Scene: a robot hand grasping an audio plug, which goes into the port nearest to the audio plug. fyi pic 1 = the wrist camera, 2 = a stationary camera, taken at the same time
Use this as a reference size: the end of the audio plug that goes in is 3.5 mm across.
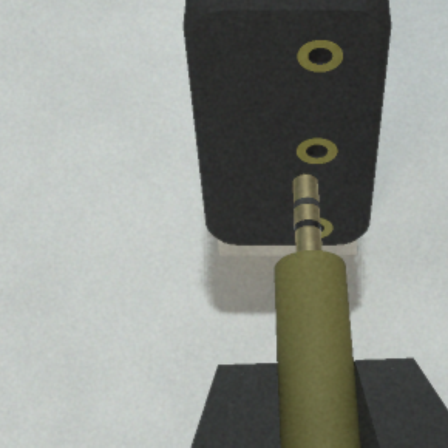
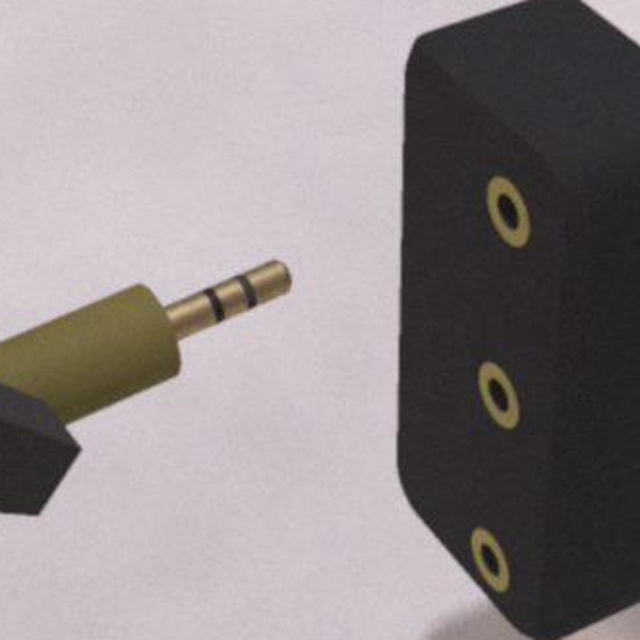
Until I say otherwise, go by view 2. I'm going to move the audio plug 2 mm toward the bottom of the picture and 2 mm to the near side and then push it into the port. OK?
No. Swing the audio plug's rear end 3.3 degrees toward the top of the picture, pivoting on its tip. Then make that move, and guide it straight in.
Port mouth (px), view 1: (320,56)
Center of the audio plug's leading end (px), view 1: (304,178)
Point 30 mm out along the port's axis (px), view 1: (325,215)
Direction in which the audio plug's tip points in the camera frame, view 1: [-0.04, -0.76, 0.64]
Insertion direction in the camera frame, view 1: [-0.01, -0.73, 0.68]
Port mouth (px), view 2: (508,211)
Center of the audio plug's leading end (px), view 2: (285,274)
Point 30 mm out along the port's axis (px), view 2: (241,310)
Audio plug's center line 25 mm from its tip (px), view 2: (50,376)
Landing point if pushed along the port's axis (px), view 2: (493,198)
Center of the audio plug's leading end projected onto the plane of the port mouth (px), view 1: (302,56)
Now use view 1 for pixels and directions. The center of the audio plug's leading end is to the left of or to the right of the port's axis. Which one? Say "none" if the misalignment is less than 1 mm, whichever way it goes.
Left
